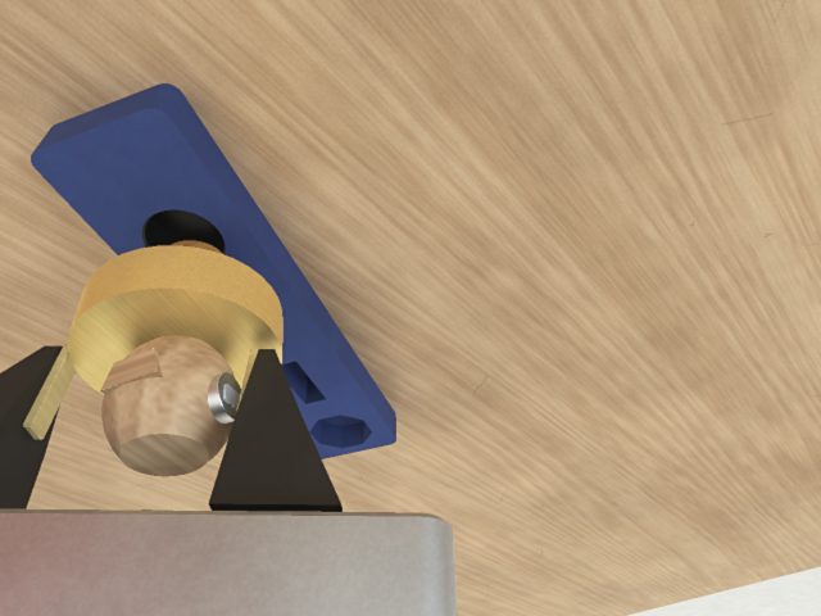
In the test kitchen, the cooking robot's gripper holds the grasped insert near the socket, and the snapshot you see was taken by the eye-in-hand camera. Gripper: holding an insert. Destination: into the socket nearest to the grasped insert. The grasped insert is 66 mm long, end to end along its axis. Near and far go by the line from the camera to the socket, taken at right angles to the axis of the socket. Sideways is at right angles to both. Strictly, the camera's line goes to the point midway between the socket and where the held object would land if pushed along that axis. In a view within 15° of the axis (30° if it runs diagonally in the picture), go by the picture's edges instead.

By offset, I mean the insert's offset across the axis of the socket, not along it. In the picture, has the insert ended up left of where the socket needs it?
No

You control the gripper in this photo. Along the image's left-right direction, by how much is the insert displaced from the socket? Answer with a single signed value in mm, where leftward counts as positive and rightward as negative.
-5 mm

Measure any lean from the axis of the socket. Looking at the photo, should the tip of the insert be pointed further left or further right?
It should be pointed further right.

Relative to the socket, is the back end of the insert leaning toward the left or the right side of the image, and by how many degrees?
Toward the right side, 6 degrees

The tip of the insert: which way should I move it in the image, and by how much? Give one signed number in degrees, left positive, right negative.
-6°

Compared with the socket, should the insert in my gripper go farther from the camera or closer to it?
It should go closer to the camera.

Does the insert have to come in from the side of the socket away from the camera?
Yes
